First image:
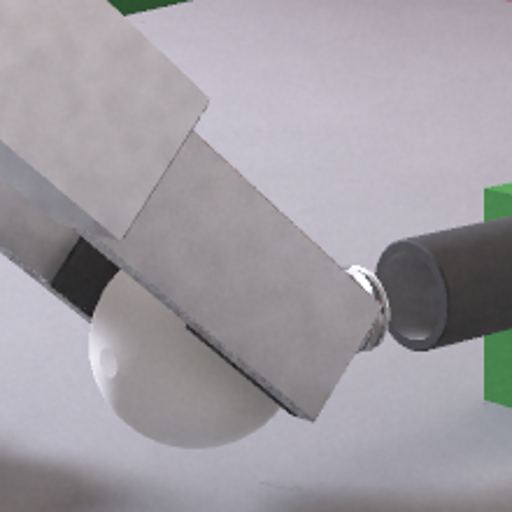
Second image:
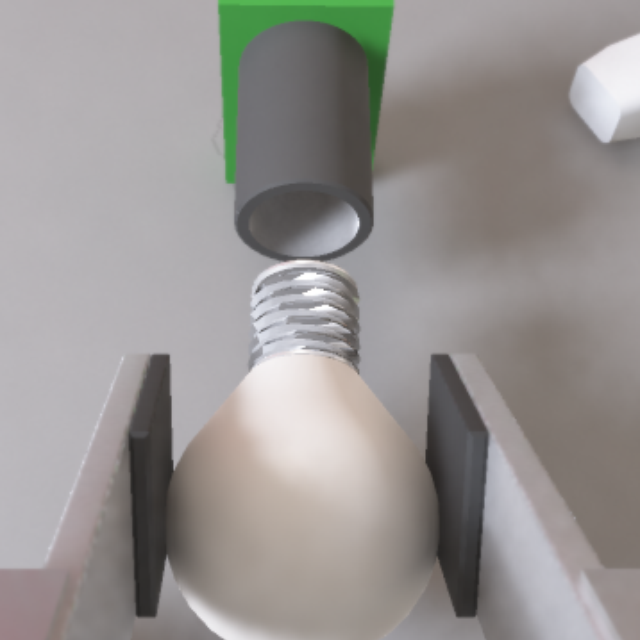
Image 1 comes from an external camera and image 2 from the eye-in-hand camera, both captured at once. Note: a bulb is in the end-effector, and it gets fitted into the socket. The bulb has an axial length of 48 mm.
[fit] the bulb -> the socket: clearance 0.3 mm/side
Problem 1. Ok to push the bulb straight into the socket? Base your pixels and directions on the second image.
Yes. It's lined up and straight, so push it straight in.
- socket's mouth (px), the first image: x=410, y=296
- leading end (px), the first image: x=363, y=307
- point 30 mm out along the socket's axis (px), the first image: x=263, y=330
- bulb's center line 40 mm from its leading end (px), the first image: x=153, y=353
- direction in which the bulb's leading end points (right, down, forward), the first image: [0.71, -0.17, 0.68]
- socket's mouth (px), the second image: x=303, y=225
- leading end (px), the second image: x=305, y=288
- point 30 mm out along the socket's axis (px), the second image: x=304, y=428
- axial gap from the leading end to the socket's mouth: 10 mm
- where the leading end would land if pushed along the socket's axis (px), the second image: x=304, y=225
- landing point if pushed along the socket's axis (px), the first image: x=410, y=296
